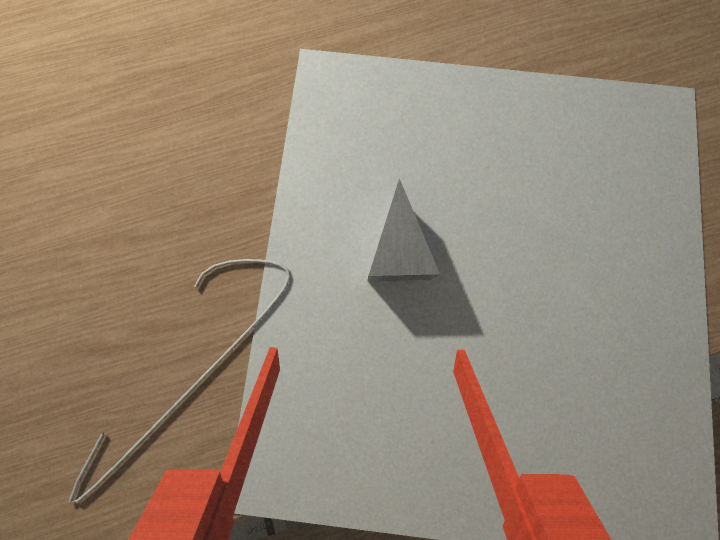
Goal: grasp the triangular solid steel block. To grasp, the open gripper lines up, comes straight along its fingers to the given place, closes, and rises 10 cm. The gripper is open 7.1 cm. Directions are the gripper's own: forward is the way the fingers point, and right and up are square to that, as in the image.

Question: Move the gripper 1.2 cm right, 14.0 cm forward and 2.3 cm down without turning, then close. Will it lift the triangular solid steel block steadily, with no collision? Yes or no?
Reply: No

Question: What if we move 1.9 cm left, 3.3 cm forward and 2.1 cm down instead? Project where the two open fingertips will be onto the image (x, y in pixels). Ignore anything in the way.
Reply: [262, 346] and [397, 348]

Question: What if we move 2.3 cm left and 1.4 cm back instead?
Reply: [206, 383] and [400, 385]
